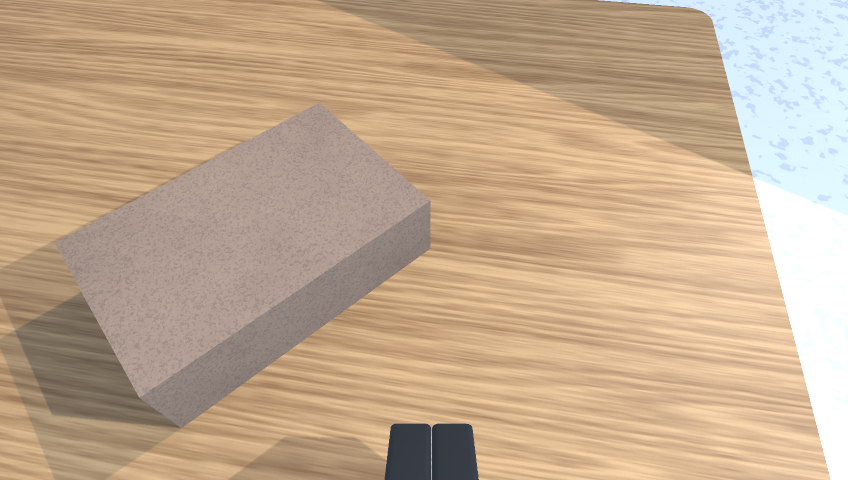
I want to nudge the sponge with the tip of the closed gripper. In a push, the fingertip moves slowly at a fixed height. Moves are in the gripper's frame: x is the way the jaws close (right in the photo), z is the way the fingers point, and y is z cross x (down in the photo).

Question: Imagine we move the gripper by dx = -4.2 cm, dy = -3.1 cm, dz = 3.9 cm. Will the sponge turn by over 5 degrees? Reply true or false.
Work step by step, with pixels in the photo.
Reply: The push goes from (431, 459) to (288, 278).
In the photo, it goes mostly up.
The center of mass is at (258, 245).
The push's line passes through the center of mass.
Pushing up, through the center of mass, slides it with almost no turn.
Answer: false
